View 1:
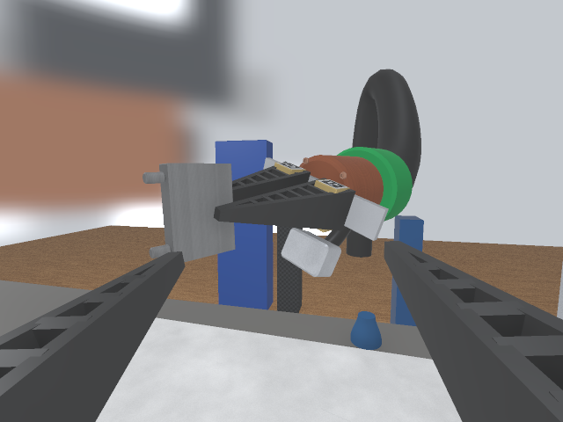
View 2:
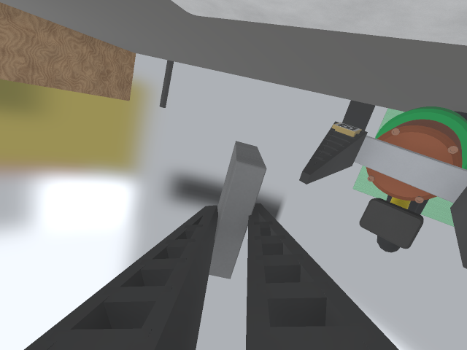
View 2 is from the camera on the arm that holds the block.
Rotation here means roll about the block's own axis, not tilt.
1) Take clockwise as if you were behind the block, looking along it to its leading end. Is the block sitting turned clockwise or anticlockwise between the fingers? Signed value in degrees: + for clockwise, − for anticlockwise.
19.7
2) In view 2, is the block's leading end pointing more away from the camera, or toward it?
Away
